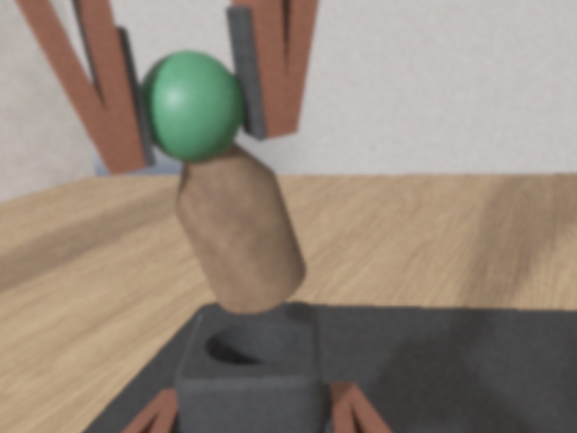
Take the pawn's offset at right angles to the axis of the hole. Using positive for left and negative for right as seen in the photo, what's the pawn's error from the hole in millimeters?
-2.6 mm
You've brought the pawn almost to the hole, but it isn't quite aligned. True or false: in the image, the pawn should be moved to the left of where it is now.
True
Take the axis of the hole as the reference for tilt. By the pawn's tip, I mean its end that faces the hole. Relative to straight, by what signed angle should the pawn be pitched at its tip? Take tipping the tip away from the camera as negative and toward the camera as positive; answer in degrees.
+18°
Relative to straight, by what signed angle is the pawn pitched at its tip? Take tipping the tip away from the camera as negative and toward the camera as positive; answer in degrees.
-18°
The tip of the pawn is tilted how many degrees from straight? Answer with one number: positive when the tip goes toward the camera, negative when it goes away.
-18°
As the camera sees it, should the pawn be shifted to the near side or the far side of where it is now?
the far side
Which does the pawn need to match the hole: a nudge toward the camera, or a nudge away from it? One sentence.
It needs a nudge away from the camera.
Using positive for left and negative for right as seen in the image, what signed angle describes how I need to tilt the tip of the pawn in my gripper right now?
14°
